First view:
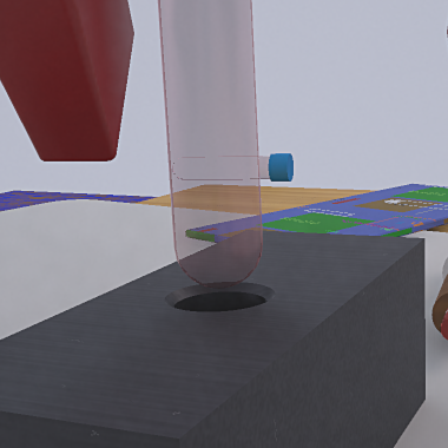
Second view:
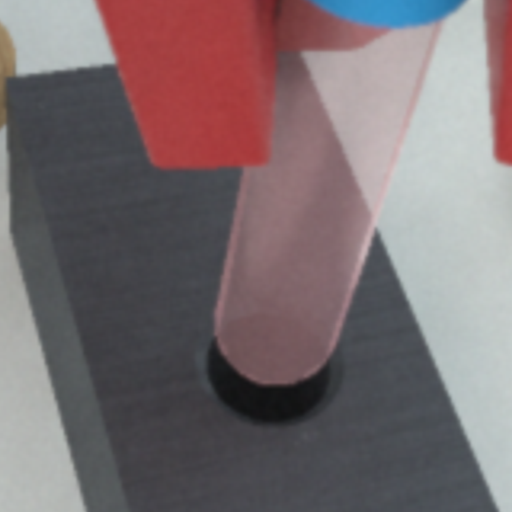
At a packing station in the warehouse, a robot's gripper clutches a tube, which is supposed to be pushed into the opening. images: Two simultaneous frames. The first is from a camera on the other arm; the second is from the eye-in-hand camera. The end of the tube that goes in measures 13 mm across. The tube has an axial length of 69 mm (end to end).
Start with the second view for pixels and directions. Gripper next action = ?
It's lined up and straight, so guide it straight in.
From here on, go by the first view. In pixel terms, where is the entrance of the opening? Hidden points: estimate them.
(220, 295)
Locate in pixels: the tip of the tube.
(220, 286)
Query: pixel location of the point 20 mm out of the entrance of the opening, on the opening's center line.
(212, 161)
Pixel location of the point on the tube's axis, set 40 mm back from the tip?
(205, 6)
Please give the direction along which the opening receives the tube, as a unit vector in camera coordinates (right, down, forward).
[0.04, 0.98, 0.20]
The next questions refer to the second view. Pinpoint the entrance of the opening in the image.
(270, 360)
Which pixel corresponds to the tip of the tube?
(269, 353)
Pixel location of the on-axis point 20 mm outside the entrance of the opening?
(298, 257)
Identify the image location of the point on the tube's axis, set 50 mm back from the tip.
(355, 28)
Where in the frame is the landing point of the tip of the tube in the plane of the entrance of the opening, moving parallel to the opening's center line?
(267, 360)
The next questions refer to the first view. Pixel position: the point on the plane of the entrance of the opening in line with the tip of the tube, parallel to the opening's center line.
(221, 296)
